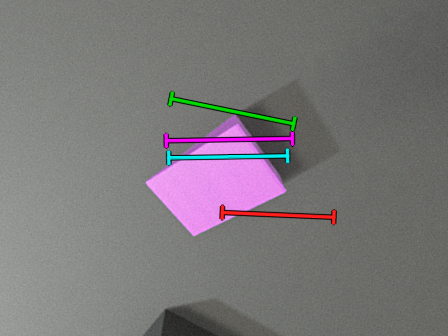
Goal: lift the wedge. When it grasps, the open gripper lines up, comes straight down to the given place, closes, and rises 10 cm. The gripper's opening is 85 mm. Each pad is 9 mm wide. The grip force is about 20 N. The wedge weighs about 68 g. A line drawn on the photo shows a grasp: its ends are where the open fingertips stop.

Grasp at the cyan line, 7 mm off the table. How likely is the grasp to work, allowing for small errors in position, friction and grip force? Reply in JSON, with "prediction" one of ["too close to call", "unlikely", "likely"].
{"prediction": "unlikely"}
